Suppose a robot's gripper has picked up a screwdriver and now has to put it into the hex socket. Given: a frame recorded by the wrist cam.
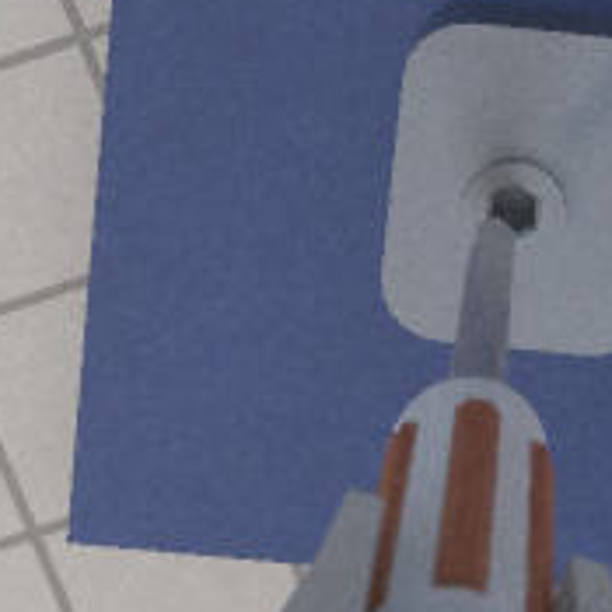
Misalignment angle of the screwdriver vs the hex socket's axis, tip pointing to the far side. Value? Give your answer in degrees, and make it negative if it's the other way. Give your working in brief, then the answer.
If it were straight, the screwdriver would be seen about 24° from end-on
It's seen about 15° from end-on
Its back end leans 24 - 15 = 9° to the near side, so its tip points to the far side
So: +9
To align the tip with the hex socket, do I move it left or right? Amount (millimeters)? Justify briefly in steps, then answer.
Tip at (493, 237), hex socket at (513, 212)
Gap along the axis ≈ 7.3 mm
Pushed straight in, it lands at (495, 211)
Its miss has a component of 18.1 px left
Scale that way ≈ 8.59 px/mm
Offset = 18.1 / 8.59 = 2.1 mm
So: 2.1 mm right
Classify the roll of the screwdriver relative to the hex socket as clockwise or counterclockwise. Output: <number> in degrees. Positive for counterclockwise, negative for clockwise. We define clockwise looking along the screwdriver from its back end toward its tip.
-11
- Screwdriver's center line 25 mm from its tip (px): (486, 301)
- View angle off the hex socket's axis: 23°
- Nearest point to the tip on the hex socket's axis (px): (512, 237)
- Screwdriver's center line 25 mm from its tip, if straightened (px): (485, 340)
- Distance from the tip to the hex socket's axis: 2.1 mm
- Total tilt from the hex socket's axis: 9°
